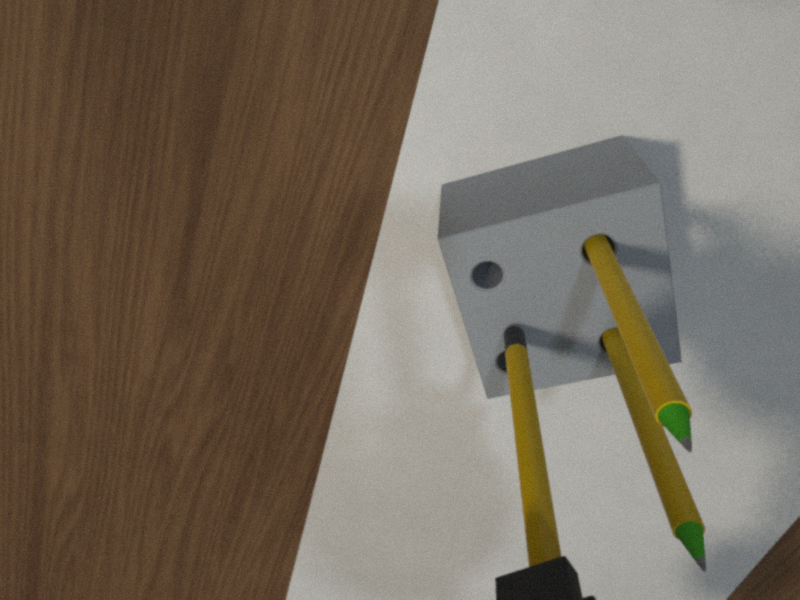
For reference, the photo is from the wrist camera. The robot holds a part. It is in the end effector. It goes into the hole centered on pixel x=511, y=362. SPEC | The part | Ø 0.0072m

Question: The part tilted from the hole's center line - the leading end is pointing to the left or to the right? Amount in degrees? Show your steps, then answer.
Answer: Leading end at (513, 333)
50 mm back along its center line: (527, 434)
If it were straight, that would be at (527, 434)
The difference has a component of 0.0 px to the left
At about 3.76 px/mm, that's 0.0 / 3.76 = 0.0 mm
Its rear end leans asin(0.0 / 50) = 0° that way
Answer: 0 deg
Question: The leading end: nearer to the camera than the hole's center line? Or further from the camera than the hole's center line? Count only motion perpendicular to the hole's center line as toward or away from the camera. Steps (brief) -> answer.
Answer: Leading end at (513, 333), hole at (511, 362)
Gap along the axis ≈ 1.4 mm
Pushed straight in, it lands at (513, 331)
Its miss has a component of 30.8 px nearer to the camera
Scale that way ≈ 2.37 px/mm
Offset = 30.8 / 2.37 = 13.0 mm
Answer: nearer
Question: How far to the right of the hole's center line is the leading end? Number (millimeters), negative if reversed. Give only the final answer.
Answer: +2.1
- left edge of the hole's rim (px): (497, 364)
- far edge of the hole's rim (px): (513, 373)
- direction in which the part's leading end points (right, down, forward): [0.08, -0.50, 0.86]
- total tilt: 0 deg
